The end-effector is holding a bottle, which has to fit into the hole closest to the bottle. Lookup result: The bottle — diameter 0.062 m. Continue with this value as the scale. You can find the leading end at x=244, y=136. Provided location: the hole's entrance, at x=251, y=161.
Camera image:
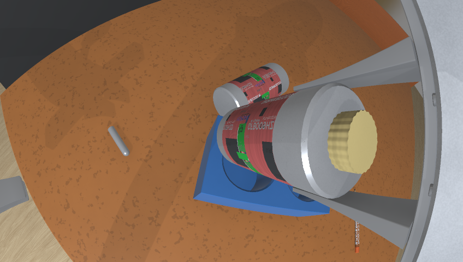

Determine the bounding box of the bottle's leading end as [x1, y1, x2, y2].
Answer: [218, 108, 267, 163]

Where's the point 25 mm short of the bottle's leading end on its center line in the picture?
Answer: x=255, y=136

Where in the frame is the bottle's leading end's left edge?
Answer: x=218, y=132

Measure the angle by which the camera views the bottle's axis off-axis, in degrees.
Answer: 25°

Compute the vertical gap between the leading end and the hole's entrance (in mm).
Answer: 20.0 mm

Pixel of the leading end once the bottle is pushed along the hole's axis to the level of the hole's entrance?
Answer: x=238, y=142

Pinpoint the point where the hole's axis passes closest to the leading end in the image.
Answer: x=258, y=156

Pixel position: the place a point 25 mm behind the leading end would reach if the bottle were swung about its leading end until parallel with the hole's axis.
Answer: x=253, y=125

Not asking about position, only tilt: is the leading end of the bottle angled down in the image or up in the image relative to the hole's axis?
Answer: Up

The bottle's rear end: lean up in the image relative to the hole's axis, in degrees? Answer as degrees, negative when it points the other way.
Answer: -23

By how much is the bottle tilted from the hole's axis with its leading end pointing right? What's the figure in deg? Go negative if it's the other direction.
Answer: -6

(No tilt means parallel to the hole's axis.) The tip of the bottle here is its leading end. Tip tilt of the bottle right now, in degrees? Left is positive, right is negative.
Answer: +6°

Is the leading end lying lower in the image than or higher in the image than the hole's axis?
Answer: Higher

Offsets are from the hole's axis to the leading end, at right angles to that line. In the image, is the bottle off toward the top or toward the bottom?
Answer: Top
